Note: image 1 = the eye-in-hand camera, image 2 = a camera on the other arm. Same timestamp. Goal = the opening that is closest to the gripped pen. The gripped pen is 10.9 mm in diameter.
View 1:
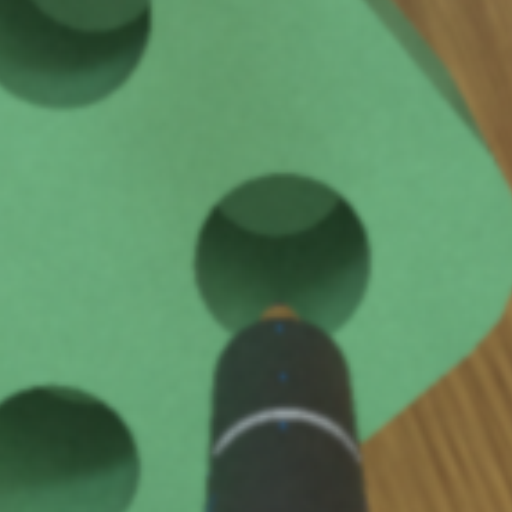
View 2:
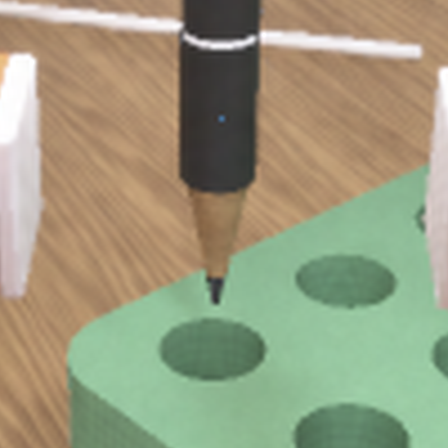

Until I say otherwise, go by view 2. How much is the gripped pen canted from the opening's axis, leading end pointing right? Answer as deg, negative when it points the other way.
-0.3

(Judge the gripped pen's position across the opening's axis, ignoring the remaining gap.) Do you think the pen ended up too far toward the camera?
No

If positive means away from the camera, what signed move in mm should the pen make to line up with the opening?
-2.0 mm

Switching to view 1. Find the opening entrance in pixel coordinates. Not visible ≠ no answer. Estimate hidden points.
(282, 263)

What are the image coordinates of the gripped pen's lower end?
(278, 307)

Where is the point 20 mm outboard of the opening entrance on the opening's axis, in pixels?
(286, 329)

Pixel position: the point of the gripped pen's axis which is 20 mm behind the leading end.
(281, 378)

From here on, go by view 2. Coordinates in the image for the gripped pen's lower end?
(215, 303)

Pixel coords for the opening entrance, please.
(212, 348)

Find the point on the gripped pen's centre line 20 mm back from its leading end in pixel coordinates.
(217, 186)

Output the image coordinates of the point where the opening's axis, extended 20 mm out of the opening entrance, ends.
(213, 233)

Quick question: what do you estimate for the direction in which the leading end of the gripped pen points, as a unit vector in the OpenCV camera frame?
[-0.02, 0.89, 0.46]

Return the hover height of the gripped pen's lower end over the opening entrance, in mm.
6.8 mm

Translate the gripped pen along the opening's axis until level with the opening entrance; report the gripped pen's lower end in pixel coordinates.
(215, 341)

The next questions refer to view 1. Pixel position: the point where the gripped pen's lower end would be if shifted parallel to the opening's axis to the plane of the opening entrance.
(277, 285)
